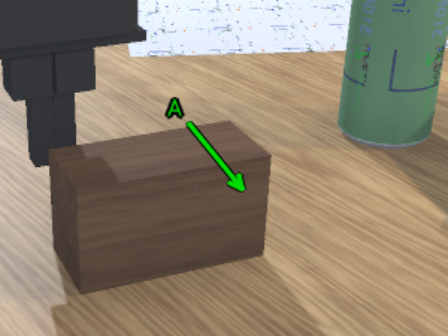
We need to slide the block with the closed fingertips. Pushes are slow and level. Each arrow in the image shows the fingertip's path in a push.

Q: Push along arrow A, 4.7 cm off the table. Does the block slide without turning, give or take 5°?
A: No.
